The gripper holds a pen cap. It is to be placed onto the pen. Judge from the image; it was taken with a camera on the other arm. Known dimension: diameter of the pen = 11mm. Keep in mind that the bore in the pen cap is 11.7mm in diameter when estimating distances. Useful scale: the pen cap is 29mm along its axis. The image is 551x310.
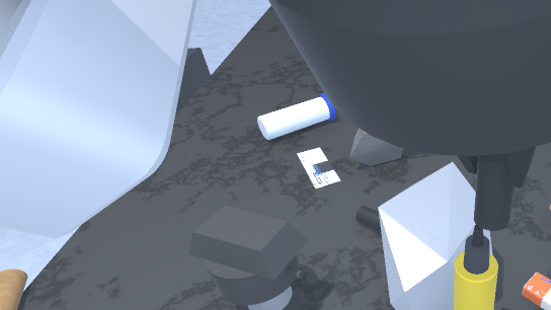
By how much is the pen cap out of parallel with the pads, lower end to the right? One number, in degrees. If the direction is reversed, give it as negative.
3
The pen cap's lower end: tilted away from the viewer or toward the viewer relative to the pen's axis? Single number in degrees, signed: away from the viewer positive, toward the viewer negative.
-7
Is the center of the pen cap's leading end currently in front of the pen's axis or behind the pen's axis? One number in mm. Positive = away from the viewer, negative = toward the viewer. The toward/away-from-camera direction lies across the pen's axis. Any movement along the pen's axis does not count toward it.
1.1
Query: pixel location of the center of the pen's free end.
(478, 226)
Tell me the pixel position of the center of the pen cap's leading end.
(491, 220)
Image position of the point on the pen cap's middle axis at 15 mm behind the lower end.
(495, 187)
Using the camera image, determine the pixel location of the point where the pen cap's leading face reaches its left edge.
(473, 218)
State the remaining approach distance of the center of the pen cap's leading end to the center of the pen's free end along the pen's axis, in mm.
3.0 mm
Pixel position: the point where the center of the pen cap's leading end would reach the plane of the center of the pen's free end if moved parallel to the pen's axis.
(491, 226)
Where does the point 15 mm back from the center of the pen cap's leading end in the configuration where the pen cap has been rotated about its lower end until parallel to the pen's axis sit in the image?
(494, 190)
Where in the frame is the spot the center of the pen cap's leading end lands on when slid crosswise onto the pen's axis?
(479, 221)
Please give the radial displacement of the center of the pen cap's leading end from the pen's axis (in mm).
5.1
